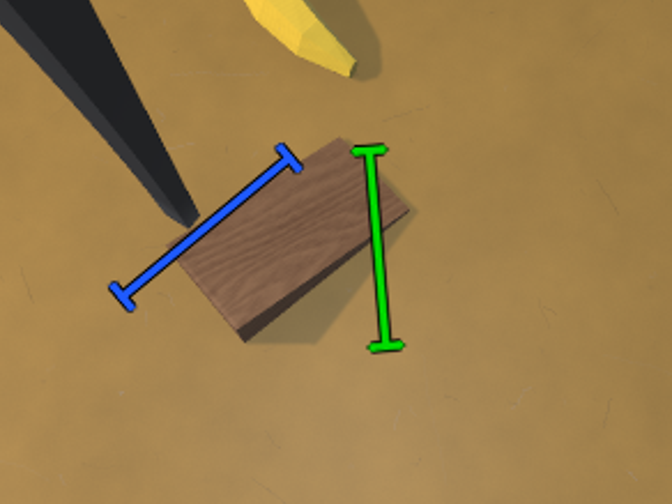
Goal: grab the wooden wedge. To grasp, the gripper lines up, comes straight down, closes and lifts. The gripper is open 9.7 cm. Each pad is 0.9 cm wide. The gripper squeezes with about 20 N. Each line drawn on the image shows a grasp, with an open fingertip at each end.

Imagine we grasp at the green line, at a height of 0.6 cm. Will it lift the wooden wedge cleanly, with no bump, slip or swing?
No
